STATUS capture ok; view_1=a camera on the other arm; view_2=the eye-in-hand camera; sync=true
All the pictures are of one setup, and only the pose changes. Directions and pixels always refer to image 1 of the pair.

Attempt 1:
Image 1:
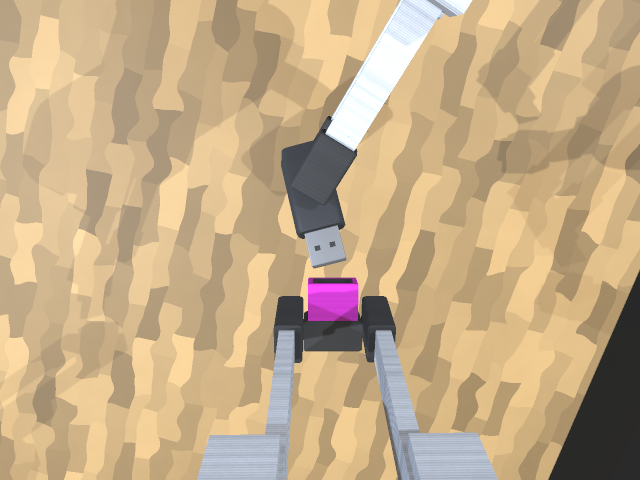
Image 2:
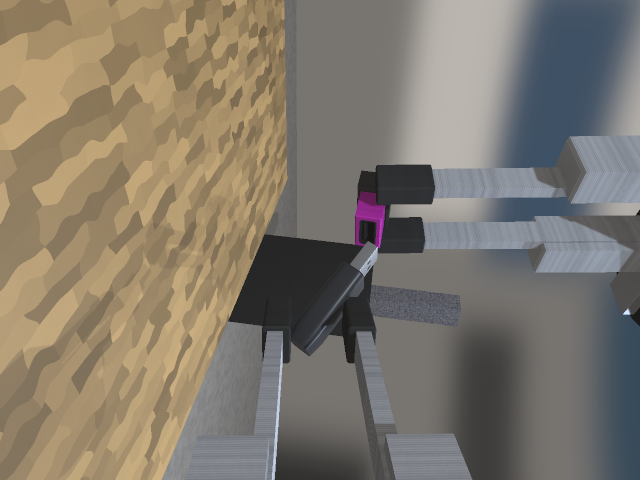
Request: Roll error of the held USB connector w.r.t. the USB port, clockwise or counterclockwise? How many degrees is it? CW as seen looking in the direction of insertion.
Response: Clockwise, 5°

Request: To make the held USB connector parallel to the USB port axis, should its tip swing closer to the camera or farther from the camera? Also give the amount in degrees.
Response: Farther, 26°

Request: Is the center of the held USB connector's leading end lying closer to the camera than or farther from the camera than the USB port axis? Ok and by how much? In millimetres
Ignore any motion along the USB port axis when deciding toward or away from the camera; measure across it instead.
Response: Closer, 3.2 mm

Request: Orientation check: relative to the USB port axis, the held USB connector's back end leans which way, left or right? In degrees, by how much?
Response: Left, 14°

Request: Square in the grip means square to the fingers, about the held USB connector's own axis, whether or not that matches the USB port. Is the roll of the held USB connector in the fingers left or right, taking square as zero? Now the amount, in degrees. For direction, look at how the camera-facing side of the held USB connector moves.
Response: Right, 10°
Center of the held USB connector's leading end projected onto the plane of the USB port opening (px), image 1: (329, 283)

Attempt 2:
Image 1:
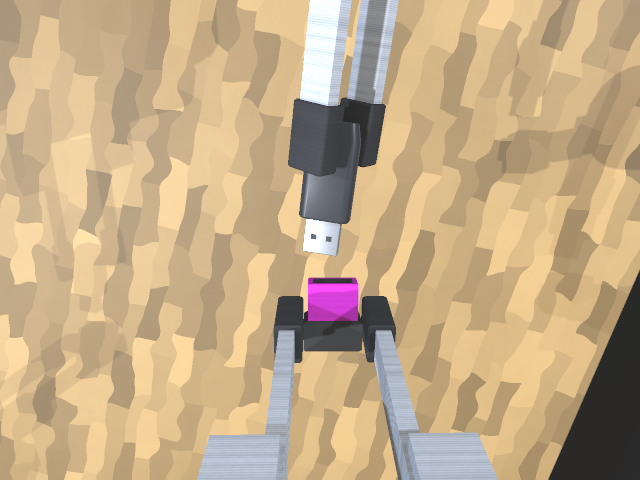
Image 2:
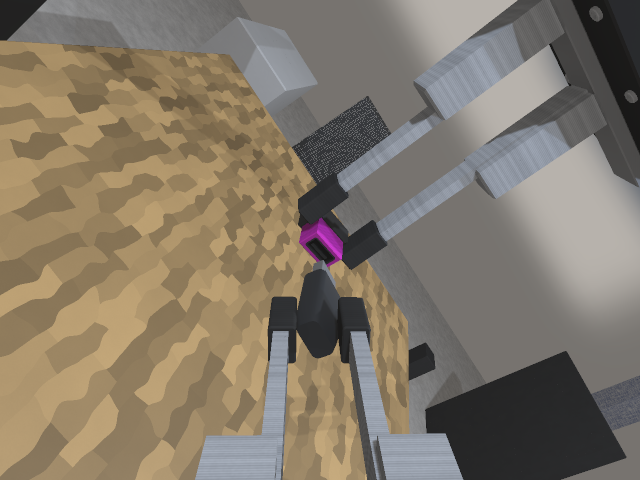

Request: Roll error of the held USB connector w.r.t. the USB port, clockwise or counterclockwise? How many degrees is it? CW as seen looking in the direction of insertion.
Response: Clockwise, 11°

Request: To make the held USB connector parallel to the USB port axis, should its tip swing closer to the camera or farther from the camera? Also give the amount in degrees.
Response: Closer, 5°

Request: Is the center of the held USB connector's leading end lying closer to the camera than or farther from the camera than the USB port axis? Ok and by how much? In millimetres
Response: 0.0 mm

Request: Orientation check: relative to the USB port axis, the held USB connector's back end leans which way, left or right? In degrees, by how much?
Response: Right, 7°

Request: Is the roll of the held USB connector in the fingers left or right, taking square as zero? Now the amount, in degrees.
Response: Right, 28°
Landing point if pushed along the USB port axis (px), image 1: (320, 280)

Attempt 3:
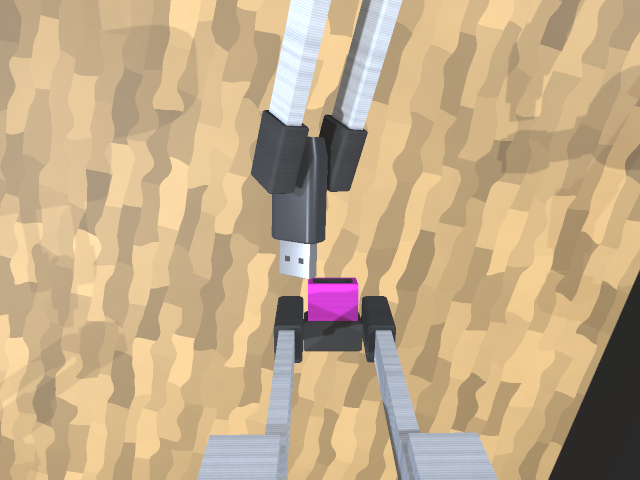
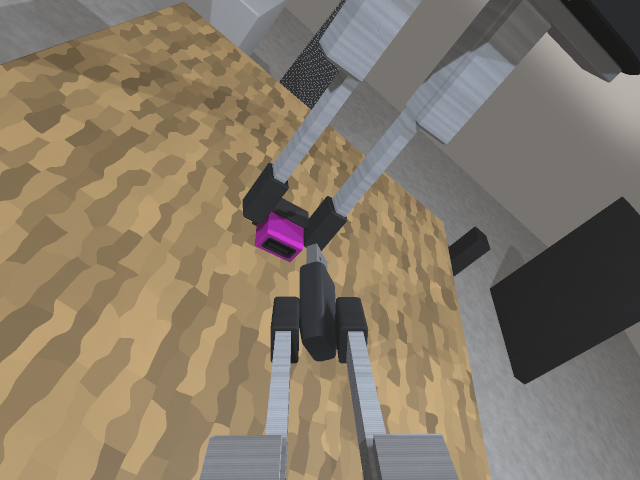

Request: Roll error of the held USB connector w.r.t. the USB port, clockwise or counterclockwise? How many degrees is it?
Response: Clockwise, 32°

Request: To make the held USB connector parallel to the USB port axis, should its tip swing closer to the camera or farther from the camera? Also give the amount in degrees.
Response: Closer, 1°

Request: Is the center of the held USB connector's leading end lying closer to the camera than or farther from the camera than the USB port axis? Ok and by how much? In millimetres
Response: Closer, 9.7 mm

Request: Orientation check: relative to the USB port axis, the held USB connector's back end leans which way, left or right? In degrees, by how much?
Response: Right, 1°

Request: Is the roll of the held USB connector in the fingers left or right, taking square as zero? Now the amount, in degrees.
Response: Right, 23°
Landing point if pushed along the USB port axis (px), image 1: (297, 288)

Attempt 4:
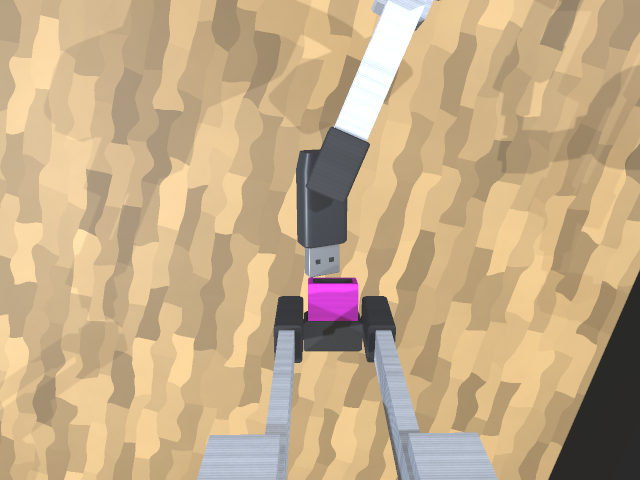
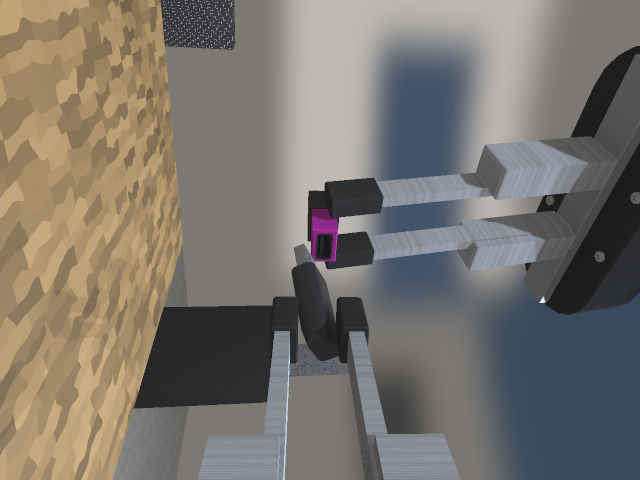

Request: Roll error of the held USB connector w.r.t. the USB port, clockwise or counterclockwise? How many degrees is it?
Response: Counterclockwise, 24°

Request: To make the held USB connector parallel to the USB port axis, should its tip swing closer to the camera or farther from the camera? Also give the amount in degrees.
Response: Closer, 9°

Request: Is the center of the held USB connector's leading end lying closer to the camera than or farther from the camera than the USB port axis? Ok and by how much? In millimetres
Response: Farther, 7.6 mm

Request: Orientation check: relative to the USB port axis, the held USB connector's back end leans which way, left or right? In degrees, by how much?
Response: 0°

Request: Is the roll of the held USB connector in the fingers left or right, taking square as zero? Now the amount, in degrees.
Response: Right, 24°
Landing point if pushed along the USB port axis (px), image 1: (322, 275)

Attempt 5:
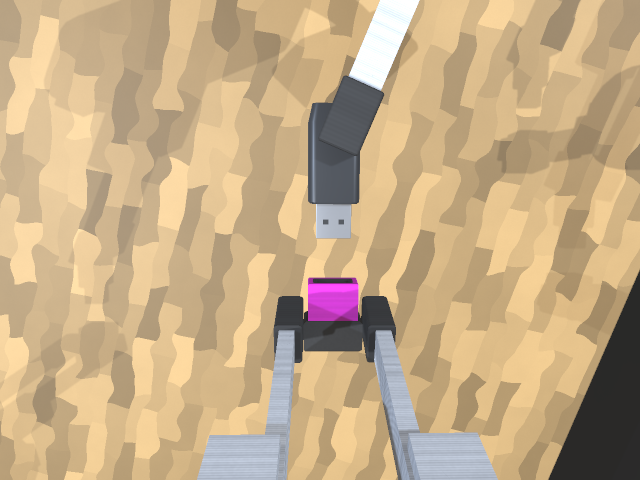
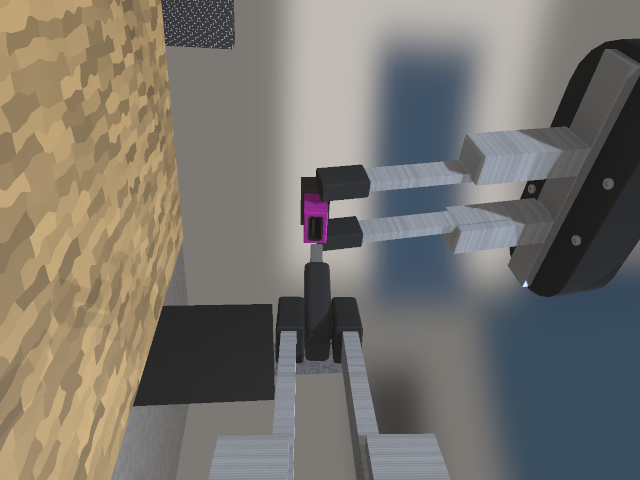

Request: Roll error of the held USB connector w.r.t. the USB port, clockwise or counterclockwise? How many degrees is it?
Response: 0°

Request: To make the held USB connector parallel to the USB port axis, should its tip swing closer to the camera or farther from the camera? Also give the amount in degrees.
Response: 0°

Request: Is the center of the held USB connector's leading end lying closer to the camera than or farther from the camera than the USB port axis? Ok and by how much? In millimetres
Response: 0.0 mm

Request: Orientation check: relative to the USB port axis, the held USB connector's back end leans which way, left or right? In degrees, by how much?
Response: 0°

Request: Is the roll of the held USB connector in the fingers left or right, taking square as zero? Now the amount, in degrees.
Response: 0°
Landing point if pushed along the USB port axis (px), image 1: (332, 280)

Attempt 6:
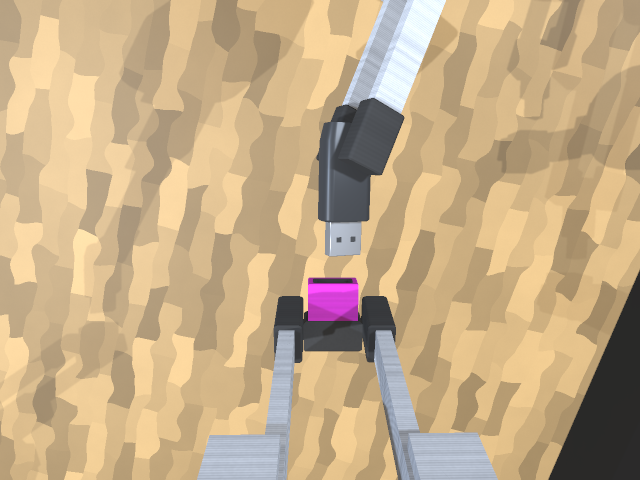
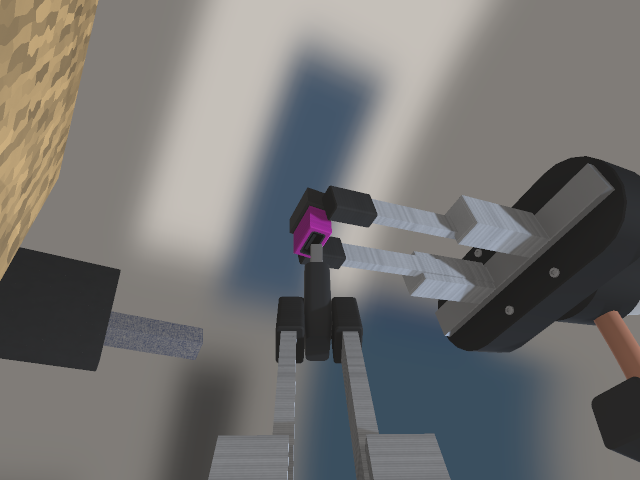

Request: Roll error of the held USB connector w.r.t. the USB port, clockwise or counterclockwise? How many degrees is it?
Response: Counterclockwise, 23°

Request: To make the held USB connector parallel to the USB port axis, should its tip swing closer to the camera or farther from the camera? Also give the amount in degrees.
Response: Farther, 1°

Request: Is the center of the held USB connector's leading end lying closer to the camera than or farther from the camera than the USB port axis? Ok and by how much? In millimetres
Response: Farther, 0.4 mm

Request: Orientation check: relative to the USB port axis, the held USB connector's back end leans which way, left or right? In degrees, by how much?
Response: Right, 1°

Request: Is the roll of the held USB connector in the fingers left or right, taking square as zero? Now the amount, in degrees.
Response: 0°
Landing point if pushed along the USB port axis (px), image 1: (342, 280)
